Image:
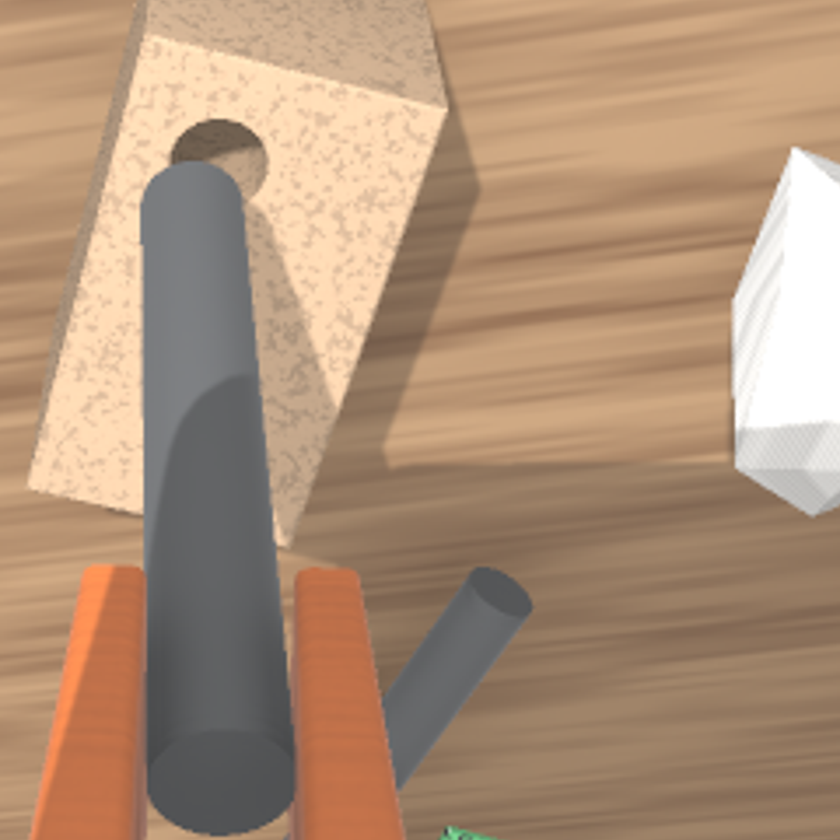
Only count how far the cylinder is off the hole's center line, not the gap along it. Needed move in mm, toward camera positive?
-2.2 mm

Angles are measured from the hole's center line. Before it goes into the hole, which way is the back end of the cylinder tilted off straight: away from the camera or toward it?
The back end is tilted 3.2° away from the camera.

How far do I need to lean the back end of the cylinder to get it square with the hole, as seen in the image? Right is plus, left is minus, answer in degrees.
-2.9°

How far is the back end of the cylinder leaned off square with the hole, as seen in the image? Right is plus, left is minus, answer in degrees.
2.9°

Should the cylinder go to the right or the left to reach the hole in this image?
The right
